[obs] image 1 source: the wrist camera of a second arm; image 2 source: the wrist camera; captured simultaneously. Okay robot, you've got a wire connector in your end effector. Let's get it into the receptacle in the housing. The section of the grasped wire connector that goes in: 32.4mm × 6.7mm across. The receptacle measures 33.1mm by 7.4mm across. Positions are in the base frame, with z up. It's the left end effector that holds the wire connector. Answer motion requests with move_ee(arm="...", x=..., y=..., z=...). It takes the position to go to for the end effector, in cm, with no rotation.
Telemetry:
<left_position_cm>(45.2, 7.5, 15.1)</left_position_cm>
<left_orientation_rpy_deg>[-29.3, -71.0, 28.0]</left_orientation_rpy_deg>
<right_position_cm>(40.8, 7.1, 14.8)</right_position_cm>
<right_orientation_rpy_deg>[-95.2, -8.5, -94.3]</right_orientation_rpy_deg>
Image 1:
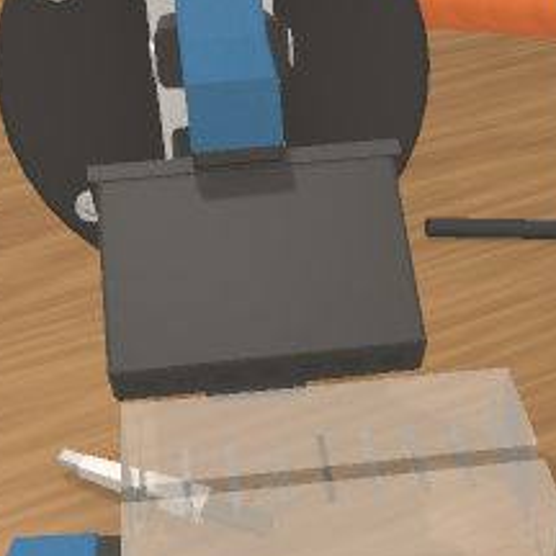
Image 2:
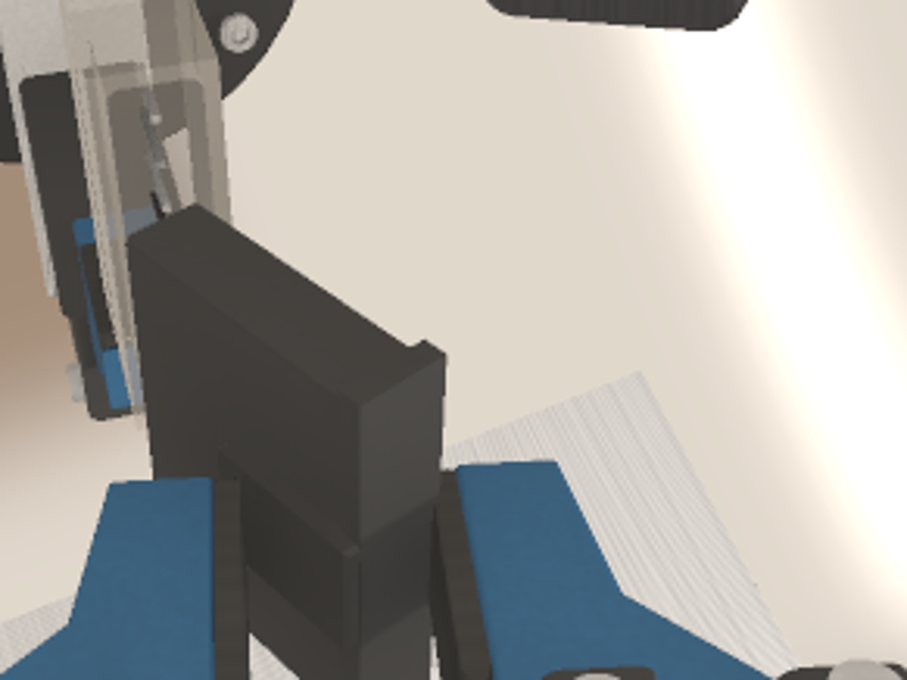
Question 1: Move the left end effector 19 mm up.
move_ee(arm="left", x=45.2, y=7.5, z=17.0)
